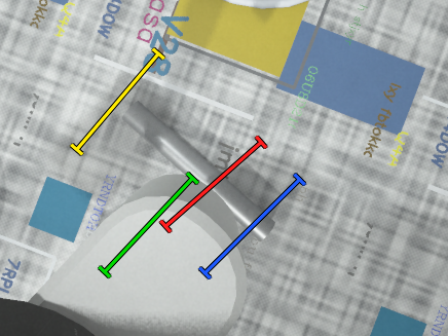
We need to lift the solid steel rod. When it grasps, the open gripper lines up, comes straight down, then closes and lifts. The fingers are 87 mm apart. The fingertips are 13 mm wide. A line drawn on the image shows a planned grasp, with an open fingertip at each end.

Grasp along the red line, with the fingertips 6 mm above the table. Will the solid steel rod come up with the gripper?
Yes.
